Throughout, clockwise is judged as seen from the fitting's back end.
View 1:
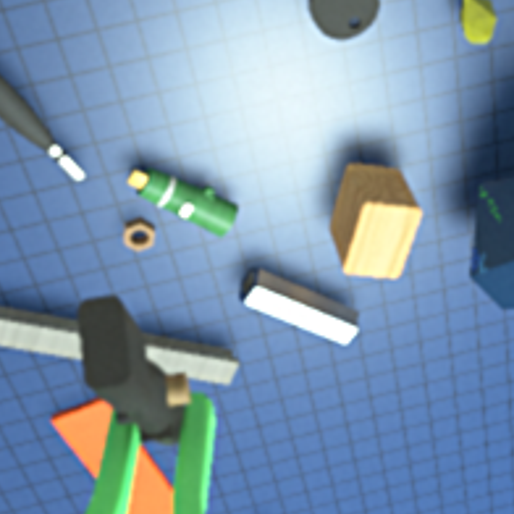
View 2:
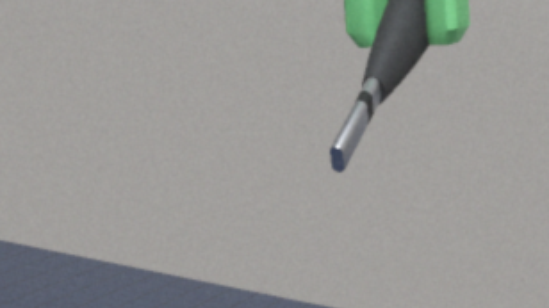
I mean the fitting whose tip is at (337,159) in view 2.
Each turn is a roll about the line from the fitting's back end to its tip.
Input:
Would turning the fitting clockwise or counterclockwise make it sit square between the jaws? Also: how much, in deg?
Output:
10 deg clockwise
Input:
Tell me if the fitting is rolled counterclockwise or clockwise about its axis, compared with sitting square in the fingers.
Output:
Counterclockwise
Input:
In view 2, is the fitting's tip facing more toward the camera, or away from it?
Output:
Toward
